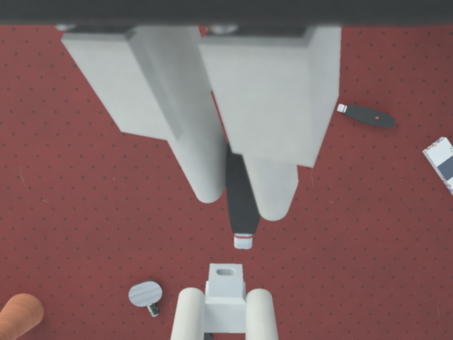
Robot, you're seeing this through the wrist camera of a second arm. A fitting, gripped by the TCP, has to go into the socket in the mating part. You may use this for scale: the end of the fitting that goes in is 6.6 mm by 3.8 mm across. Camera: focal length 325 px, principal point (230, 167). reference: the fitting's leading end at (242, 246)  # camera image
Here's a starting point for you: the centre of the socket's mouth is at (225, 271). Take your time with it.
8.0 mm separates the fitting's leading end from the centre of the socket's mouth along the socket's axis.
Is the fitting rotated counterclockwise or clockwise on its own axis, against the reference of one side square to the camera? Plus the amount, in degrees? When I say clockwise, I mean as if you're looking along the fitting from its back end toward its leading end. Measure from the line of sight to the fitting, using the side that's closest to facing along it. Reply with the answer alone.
counterclockwise, 2°
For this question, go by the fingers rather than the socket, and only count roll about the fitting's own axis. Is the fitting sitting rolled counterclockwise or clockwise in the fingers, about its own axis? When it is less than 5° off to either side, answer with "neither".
counterclockwise
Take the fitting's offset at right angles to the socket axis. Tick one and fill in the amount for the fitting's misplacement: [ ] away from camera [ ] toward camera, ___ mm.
Away from camera, 4.7 mm
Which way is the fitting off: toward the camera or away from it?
Away from the camera, 4.7 mm.
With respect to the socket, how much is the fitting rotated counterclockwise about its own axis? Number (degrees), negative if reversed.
-1
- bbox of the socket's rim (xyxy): [216, 268, 235, 274]
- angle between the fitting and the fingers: 34°
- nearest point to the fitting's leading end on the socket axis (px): (226, 252)
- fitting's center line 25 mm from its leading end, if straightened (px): (245, 183)
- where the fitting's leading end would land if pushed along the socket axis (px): (242, 264)
